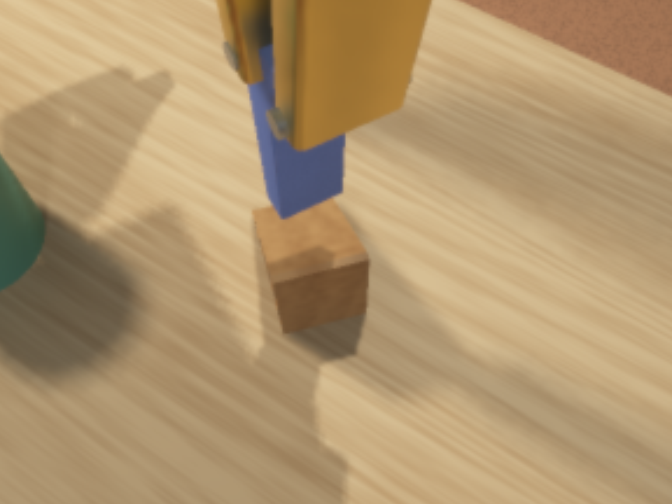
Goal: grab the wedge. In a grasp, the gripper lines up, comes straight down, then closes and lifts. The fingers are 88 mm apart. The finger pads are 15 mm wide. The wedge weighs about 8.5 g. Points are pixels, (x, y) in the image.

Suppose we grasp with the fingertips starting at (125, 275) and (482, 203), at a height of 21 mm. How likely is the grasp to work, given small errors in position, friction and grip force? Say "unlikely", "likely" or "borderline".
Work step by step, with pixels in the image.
Way in: clear.
The fingers overlap it by 5 mm from their tips.
Width at the pads: 22 mm
Once gripped, the pads press on it head-on.
Weight: about 8.5 g
Center of mass: (310, 260), 4 mm horizontally from the middle of where it's gripped
The pads can hold that.
Answer: likely
